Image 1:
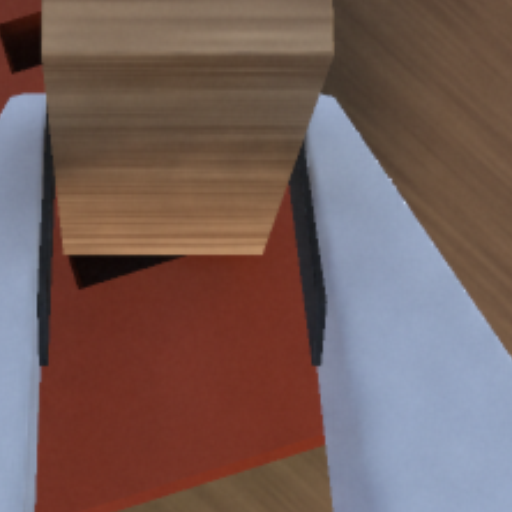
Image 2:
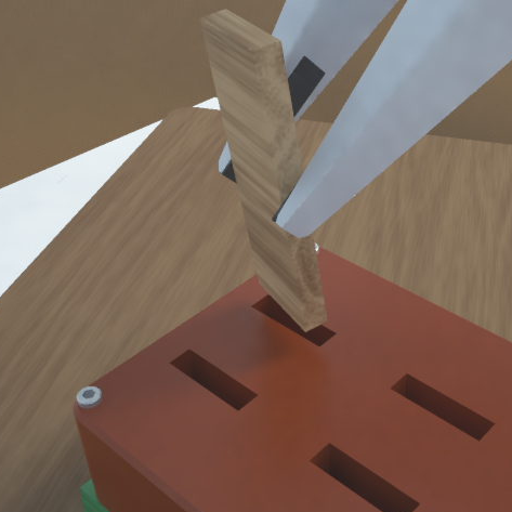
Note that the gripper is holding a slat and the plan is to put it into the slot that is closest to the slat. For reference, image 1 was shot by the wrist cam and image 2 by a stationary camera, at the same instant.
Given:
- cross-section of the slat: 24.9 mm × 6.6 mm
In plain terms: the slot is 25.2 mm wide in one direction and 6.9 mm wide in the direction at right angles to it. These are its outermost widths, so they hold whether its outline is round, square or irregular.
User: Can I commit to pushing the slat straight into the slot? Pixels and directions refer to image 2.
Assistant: Not yet. Swing the slat's back end 7° right, pivoting on its tip. Roll it 17° counterclockwise, as seen from its back end. Then guide it straight in.

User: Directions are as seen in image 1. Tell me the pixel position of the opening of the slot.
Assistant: (163, 234)

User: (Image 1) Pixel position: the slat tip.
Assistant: (162, 228)

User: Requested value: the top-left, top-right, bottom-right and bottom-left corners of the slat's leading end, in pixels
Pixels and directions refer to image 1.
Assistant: (63, 203), (261, 203), (262, 254), (63, 254)

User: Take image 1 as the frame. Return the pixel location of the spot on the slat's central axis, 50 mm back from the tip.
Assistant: (176, 110)

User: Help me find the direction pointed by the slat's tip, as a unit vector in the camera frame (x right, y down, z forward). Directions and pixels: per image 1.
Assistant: [0.00, 0.27, 0.96]

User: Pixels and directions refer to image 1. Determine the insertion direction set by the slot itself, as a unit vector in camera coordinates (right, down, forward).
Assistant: [0.04, 0.15, 0.99]

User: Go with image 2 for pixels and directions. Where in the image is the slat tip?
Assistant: (292, 302)

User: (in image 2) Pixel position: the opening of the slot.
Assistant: (292, 319)

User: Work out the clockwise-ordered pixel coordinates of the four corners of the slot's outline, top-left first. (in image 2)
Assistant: (250, 306), (268, 294), (336, 333), (319, 346)

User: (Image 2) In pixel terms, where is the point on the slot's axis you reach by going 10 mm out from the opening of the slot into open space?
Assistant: (291, 290)

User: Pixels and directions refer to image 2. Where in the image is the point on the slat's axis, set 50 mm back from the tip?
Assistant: (260, 139)

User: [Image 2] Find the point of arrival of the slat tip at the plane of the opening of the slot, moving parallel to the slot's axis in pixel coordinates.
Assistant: (292, 319)

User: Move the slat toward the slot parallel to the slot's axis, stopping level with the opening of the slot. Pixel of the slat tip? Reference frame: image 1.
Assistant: (163, 234)
